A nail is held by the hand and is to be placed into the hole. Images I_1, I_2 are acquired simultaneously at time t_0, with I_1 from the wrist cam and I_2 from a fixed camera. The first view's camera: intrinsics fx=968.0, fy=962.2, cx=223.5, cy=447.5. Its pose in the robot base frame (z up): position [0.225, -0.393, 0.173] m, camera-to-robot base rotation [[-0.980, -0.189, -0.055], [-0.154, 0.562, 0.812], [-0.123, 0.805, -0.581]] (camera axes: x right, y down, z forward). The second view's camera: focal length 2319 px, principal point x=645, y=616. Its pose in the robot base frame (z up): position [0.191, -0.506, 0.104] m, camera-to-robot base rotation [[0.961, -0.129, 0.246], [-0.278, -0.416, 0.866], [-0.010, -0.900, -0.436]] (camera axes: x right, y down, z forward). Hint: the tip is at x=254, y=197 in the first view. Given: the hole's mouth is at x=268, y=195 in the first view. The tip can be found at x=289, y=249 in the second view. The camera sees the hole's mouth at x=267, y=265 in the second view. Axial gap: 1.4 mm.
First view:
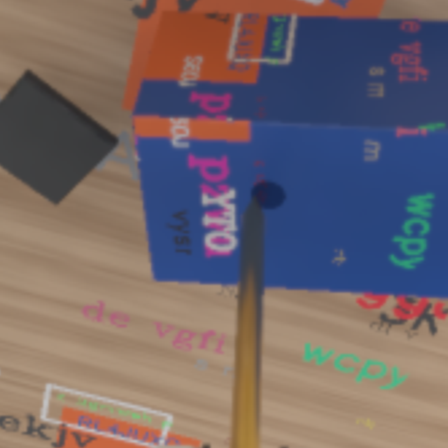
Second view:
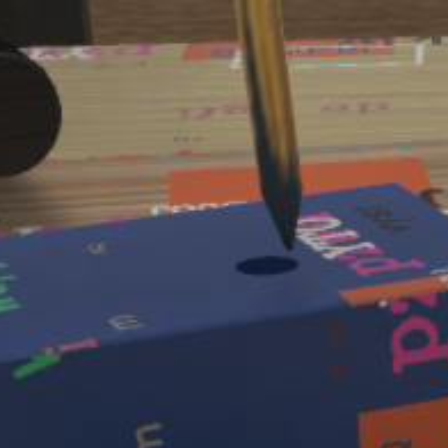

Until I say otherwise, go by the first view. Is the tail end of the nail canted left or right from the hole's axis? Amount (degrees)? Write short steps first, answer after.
Tip at x=254, y=197
50 mm back along its center line: x=246, y=394
If it were straight, that would be at x=219, y=415
The difference has a component of 24.0 px right
At about 6.78 px/mm, that's 24.0 / 6.78 = 3.5 mm
Its tail end leans asin(3.5 / 50) = 4° that way, so its tip points left
Answer: right, 4°

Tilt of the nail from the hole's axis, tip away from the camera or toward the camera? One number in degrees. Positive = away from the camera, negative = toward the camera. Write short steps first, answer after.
If it were straight, the nail would be seen about 40° from end-on
It's seen about 34° from end-on
Its tail end leans 40 - 34 = 6° toward the camera, so its tip points away from the camera
Answer: 6

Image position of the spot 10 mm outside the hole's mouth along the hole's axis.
x=262, y=232

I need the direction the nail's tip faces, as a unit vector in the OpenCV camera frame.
[0.04, -0.75, 0.66]

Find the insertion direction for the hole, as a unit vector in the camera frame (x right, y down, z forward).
[0.12, -0.80, 0.58]

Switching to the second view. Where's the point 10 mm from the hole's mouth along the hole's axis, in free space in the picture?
x=258, y=168

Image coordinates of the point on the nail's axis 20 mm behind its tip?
x=264, y=57

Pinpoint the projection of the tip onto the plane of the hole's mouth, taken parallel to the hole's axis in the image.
x=290, y=263

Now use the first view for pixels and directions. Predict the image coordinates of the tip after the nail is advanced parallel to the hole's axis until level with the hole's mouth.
x=255, y=192
